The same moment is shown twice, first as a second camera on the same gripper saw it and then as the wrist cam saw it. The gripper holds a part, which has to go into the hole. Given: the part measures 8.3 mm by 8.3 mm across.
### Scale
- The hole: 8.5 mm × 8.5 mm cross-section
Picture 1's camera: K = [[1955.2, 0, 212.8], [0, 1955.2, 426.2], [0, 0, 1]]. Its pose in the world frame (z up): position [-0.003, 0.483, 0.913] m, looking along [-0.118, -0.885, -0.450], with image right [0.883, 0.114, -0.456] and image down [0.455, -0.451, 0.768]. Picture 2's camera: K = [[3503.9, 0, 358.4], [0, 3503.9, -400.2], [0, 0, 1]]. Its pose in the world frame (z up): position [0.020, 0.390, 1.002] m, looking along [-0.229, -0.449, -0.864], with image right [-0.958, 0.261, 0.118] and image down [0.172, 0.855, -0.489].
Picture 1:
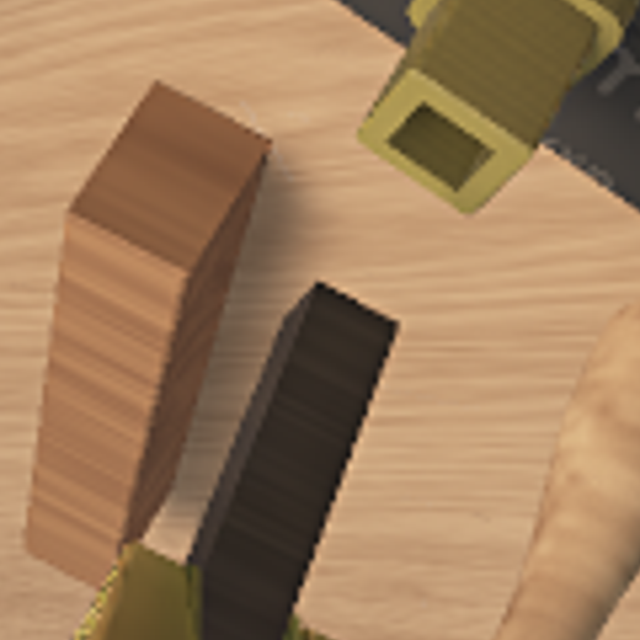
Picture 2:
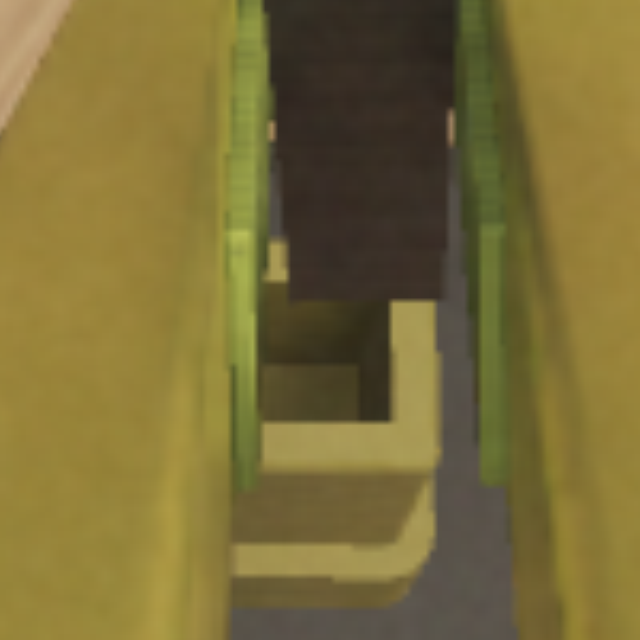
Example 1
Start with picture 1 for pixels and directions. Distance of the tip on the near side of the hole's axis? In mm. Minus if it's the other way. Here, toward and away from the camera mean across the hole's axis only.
-0.1

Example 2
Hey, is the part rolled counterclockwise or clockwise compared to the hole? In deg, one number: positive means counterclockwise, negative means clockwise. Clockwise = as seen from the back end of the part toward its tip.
0

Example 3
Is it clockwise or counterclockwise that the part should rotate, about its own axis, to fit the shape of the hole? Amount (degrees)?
0°

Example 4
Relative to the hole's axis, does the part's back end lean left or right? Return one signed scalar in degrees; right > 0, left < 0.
7

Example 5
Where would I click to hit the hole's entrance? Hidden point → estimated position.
(440, 147)

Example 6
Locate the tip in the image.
(341, 320)

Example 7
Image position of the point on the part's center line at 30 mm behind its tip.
(228, 612)

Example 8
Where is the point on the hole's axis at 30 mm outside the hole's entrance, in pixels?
(301, 389)

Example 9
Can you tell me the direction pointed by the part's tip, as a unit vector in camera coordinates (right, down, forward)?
[0.34, -0.82, 0.45]

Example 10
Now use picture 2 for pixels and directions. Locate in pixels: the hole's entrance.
(320, 351)

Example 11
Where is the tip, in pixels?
(365, 226)

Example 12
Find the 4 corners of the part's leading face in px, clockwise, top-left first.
(287, 154), (439, 151), (444, 299), (289, 302)

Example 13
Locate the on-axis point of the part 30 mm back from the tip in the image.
(361, 23)

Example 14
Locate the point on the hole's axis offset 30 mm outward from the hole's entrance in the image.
(384, 174)

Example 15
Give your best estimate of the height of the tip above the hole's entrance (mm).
21.8 mm

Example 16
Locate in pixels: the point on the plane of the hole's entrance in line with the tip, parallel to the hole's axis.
(320, 349)

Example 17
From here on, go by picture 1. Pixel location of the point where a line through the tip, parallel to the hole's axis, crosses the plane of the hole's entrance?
(439, 148)
